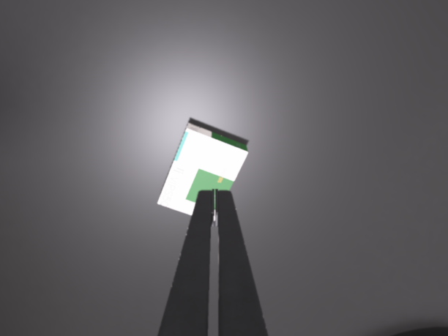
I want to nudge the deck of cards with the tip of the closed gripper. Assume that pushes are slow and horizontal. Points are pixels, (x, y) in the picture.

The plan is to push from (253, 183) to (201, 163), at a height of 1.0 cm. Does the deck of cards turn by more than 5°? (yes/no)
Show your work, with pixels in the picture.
In the picture, it goes mostly left.
The center of mass is at (201, 174).
The push's line passes above the center of mass.
Pushing left, above the center of mass, turns it counterclockwise.
Answer: yes
